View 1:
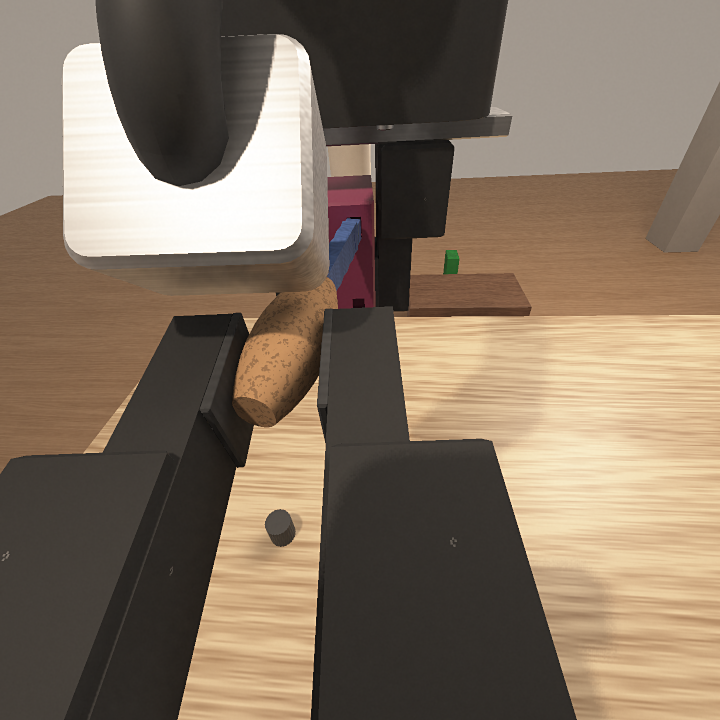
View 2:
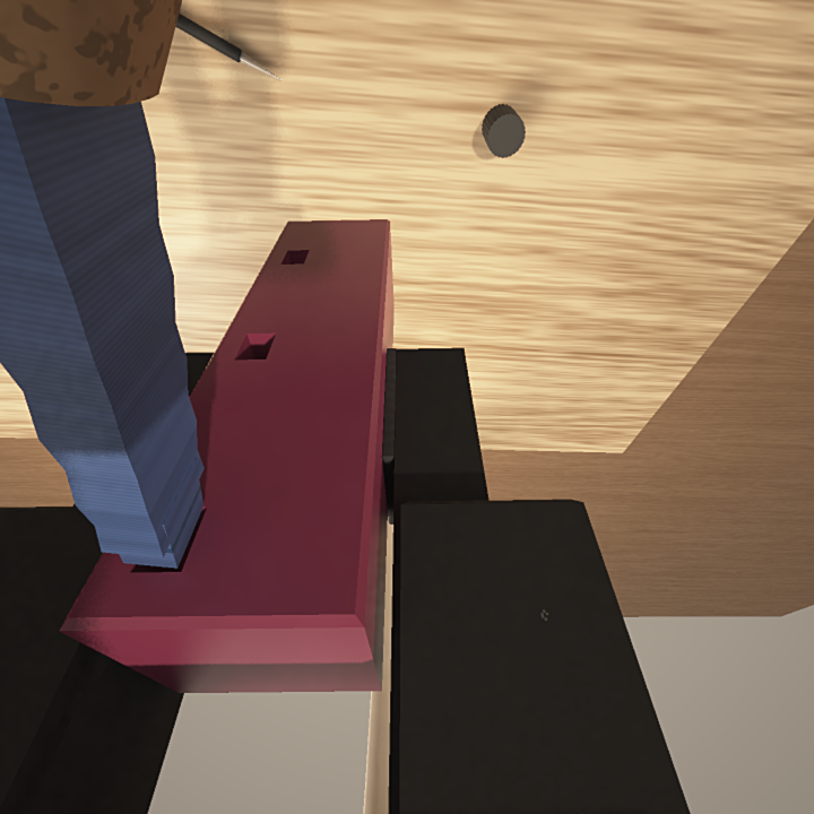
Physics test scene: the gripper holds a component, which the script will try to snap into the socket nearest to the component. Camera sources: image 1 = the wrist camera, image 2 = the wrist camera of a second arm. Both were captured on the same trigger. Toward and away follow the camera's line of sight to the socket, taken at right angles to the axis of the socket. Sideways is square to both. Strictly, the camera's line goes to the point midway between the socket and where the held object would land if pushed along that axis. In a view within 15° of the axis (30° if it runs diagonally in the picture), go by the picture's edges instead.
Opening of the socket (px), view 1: (354, 227)
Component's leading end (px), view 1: (354, 228)
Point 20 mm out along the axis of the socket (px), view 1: (354, 257)
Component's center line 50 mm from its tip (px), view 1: (301, 326)
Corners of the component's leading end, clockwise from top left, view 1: (347, 218), (360, 218), (361, 238), (348, 237)
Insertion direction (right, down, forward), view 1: [-0.02, -0.70, 0.71]
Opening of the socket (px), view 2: (171, 537)
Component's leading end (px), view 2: (167, 533)
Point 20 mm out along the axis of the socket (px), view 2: (34, 382)
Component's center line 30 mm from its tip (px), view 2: (66, 211)
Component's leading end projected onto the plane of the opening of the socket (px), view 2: (170, 537)
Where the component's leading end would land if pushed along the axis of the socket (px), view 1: (354, 227)
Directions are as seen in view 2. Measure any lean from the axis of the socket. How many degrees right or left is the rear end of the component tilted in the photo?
10° right.
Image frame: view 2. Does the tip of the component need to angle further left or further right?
Further right
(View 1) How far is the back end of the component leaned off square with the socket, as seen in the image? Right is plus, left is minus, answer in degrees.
-15°
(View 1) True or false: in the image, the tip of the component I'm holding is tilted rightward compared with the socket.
True
